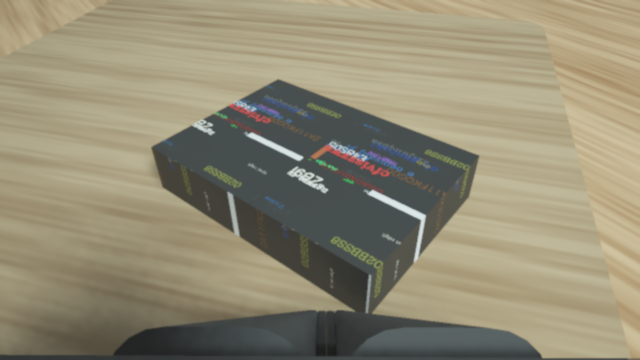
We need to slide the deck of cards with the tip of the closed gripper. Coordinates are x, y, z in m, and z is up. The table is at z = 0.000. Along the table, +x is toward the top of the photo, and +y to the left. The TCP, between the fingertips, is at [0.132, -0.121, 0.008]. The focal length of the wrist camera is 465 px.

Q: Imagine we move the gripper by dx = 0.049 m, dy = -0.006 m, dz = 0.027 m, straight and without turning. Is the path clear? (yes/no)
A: no

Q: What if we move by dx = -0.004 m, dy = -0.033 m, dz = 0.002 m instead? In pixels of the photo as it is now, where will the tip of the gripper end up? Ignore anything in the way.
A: [459, 351]
